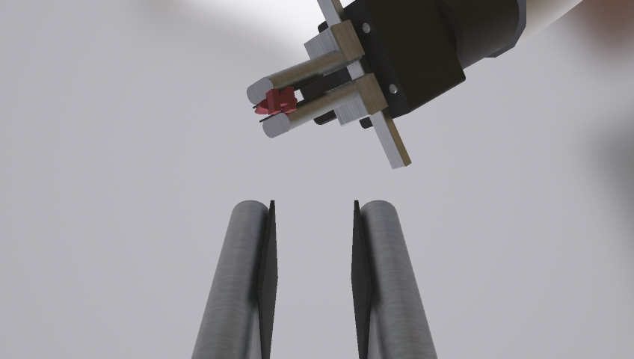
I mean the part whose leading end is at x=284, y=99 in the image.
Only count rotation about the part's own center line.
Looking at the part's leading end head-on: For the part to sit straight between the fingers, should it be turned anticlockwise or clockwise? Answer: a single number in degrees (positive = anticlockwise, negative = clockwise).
18
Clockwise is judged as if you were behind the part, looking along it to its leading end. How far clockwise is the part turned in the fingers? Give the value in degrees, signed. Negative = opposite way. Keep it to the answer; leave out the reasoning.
-18
